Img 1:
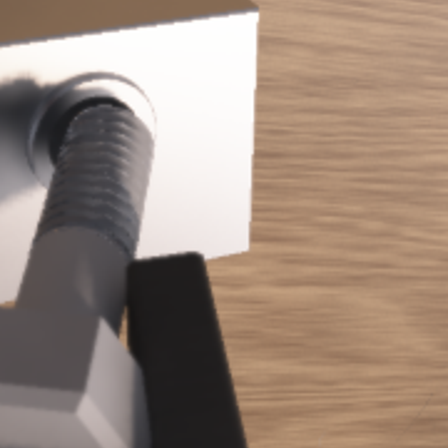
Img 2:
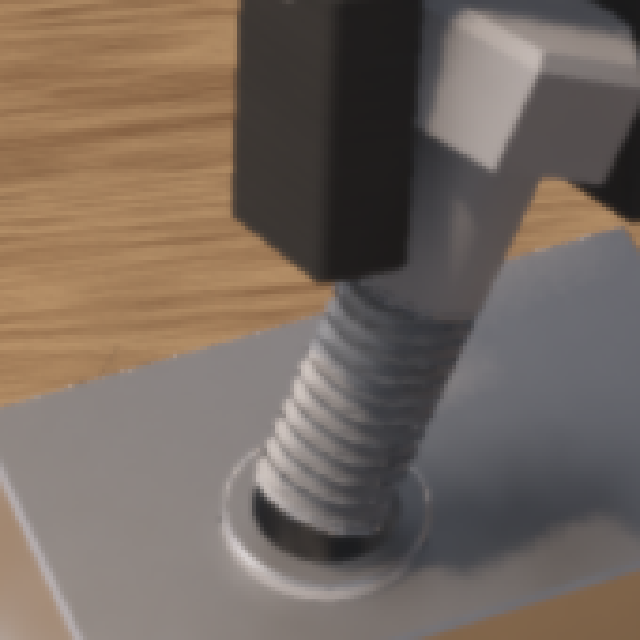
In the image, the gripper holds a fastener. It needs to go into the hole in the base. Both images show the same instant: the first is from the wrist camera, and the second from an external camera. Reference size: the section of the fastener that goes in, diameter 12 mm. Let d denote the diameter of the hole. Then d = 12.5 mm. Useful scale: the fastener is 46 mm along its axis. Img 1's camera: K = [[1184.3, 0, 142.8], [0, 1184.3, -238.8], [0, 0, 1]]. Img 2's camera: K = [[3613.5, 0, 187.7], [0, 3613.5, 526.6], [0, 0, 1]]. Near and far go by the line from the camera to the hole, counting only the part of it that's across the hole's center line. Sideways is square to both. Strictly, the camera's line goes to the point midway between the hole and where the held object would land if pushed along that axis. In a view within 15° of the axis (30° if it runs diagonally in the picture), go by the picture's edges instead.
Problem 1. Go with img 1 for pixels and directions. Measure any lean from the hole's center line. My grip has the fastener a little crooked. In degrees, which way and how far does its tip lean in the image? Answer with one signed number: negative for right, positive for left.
-29°
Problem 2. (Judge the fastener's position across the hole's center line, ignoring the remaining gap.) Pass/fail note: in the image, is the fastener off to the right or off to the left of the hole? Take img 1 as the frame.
Off to the right
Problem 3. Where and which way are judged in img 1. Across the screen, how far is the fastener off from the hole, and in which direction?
1.6 mm to the right
